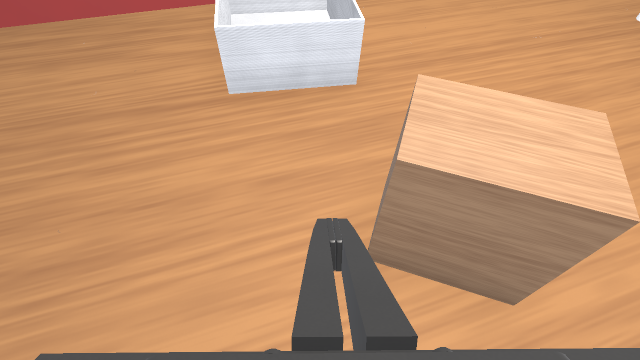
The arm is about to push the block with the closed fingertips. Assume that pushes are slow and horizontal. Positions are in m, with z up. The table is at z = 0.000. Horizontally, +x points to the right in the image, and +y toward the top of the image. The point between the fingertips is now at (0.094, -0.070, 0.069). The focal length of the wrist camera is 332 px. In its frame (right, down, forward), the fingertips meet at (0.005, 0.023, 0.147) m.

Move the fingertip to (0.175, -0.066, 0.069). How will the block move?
It slides, and turns counterclockwise by about 10° (seen from above).
